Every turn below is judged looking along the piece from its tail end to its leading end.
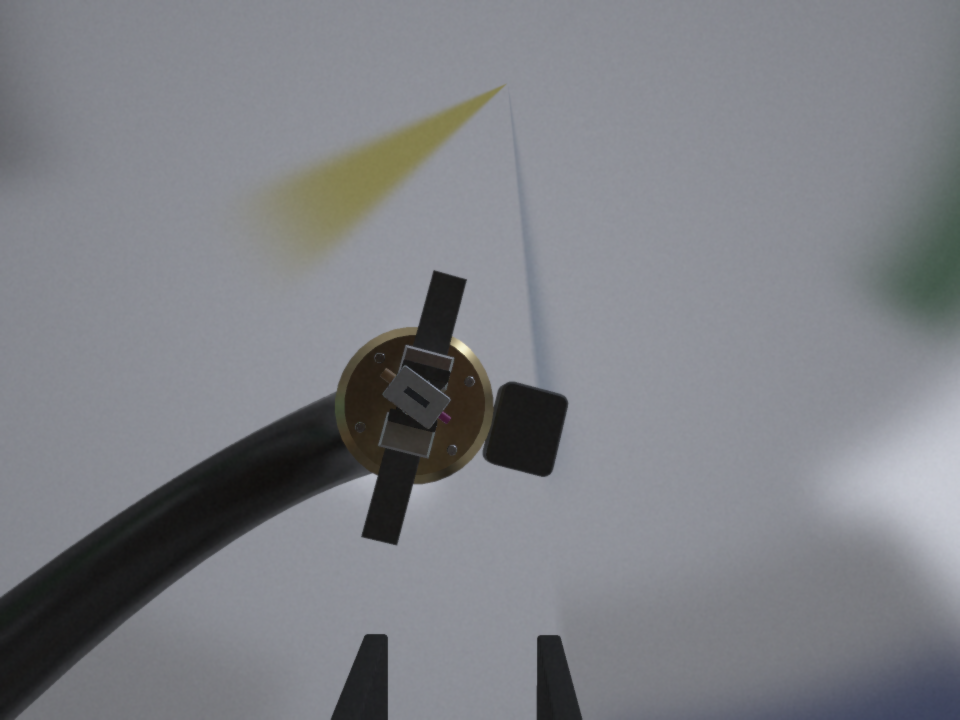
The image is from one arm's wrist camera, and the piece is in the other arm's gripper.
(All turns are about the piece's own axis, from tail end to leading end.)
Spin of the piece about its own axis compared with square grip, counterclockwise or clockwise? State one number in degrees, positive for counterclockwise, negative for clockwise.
22

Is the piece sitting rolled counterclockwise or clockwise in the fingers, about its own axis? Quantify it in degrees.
22° counterclockwise
